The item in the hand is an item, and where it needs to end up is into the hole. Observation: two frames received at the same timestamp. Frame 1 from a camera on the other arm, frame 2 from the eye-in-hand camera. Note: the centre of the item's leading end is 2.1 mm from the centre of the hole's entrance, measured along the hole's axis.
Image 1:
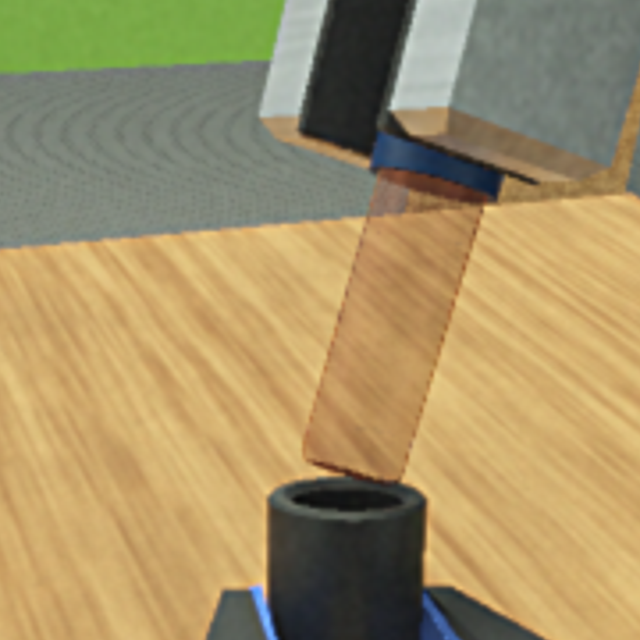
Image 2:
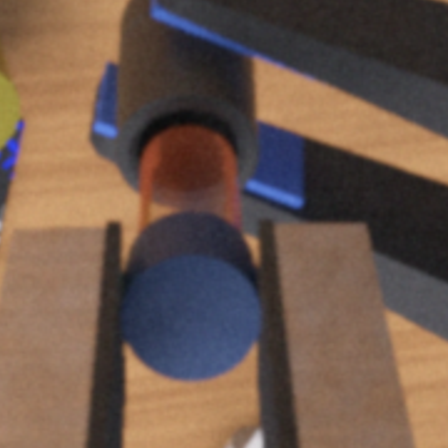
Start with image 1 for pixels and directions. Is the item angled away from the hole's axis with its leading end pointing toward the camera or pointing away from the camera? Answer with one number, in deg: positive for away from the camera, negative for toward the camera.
-9

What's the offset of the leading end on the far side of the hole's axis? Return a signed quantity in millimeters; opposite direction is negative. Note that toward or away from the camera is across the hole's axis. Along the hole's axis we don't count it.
-0.1
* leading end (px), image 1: (348, 472)
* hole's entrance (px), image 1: (347, 494)
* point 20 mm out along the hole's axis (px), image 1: (353, 274)
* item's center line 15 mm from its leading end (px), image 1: (395, 313)
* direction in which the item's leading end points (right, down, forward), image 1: [-0.26, 0.94, 0.21]
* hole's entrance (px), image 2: (187, 156)
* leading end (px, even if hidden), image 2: (188, 168)
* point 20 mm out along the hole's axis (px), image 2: (188, 283)
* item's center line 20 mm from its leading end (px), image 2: (190, 243)
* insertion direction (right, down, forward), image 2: [-0.04, -0.64, 0.76]
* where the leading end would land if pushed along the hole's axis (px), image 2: (188, 156)
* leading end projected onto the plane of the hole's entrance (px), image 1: (348, 494)

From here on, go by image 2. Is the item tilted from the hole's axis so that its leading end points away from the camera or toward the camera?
away

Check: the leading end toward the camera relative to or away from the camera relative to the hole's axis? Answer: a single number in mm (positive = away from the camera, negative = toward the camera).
0.0
